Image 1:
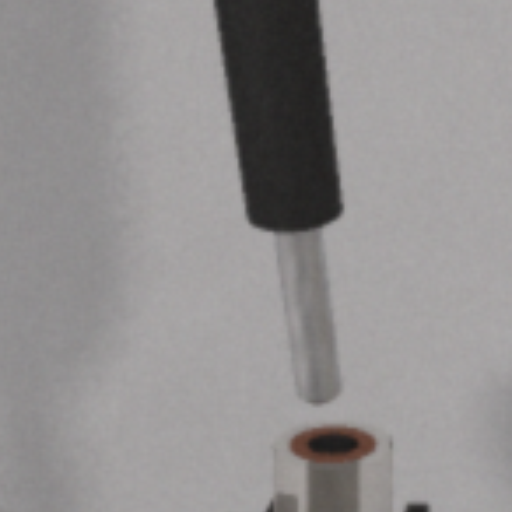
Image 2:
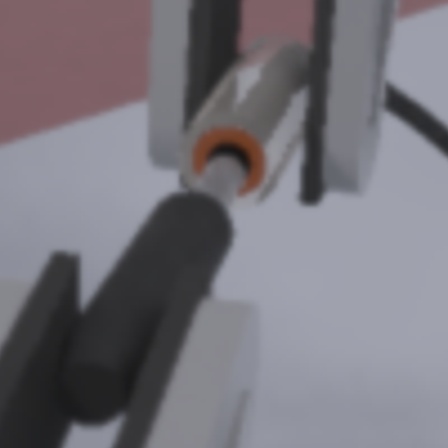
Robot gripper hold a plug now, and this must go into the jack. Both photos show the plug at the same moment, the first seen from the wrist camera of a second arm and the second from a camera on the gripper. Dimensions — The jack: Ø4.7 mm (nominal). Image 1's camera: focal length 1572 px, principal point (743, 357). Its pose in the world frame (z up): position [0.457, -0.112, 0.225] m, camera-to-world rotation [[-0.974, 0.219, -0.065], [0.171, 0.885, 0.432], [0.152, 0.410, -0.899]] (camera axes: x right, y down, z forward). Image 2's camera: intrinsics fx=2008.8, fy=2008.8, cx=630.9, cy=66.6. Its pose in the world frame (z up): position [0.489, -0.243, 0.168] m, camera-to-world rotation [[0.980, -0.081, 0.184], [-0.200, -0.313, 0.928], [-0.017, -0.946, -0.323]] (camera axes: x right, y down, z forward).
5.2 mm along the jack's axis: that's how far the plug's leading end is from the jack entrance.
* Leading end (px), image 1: (320, 396)
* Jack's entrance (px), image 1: (333, 444)
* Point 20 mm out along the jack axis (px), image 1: (331, 235)
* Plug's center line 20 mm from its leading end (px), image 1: (292, 190)
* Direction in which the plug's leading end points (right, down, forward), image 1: [-0.02, 0.87, 0.50]
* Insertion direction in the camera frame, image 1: [-0.09, 0.93, 0.37]
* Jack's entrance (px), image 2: (229, 162)
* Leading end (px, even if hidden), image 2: (225, 174)
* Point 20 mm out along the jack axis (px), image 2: (174, 249)
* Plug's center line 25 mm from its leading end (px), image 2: (175, 256)
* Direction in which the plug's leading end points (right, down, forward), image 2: [-0.02, -0.23, 0.97]
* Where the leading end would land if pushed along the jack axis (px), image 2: (238, 154)
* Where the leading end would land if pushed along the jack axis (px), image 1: (320, 448)
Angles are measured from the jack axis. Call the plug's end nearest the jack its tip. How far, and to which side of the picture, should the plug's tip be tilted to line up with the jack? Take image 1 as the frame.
6° to the left
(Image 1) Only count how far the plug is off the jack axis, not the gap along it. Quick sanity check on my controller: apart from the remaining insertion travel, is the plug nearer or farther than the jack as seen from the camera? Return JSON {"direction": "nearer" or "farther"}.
{"direction": "nearer"}
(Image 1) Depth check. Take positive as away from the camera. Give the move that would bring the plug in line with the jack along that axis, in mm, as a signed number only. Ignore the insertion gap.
+0.8
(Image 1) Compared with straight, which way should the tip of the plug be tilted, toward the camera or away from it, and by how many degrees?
Toward the camera, 7°
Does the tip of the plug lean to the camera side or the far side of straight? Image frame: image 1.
It leans to the far side, by 7°.
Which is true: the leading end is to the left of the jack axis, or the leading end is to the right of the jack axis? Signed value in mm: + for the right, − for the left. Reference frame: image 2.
1.0
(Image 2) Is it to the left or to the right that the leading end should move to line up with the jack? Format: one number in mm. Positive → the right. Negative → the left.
-1.0
